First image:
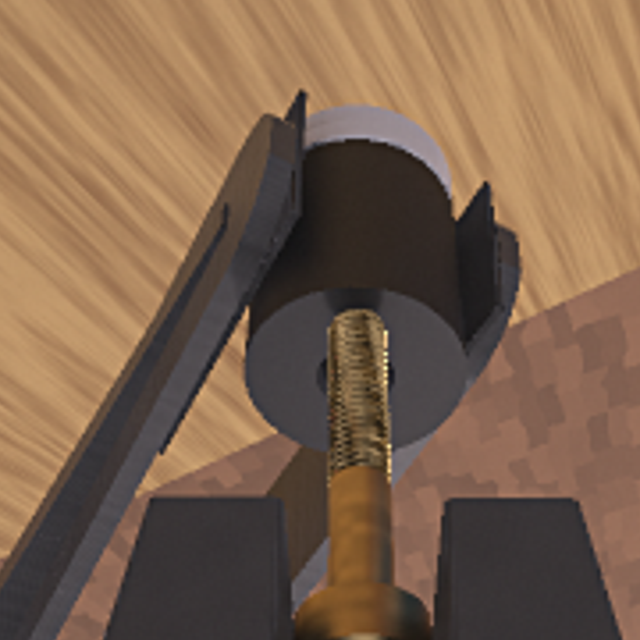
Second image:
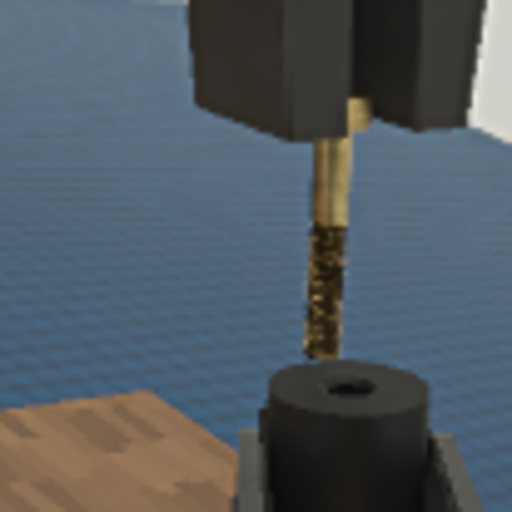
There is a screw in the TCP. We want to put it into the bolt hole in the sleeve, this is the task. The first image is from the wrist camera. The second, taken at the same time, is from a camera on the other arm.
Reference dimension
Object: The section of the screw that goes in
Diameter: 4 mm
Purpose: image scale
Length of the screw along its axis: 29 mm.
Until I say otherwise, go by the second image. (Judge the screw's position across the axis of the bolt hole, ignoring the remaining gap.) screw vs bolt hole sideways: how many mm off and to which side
3.0 mm, left

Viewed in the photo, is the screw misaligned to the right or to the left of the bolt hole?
Left

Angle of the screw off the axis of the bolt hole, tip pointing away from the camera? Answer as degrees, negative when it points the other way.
-0.5

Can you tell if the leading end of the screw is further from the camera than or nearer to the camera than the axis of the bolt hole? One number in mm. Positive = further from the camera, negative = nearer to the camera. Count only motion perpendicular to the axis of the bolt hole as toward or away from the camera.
5.0
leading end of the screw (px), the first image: (357, 330)
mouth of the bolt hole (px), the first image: (355, 377)
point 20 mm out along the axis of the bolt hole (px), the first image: (354, 594)
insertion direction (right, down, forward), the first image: [0.00, -0.79, 0.61]
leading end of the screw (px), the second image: (321, 355)
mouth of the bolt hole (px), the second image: (349, 386)
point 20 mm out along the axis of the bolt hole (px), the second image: (357, 197)
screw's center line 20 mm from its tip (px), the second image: (331, 170)
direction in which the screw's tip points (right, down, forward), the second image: [-0.04, 0.98, 0.22]
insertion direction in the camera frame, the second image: [-0.03, 0.97, 0.22]
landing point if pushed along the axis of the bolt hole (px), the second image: (320, 369)
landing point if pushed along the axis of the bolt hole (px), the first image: (357, 315)
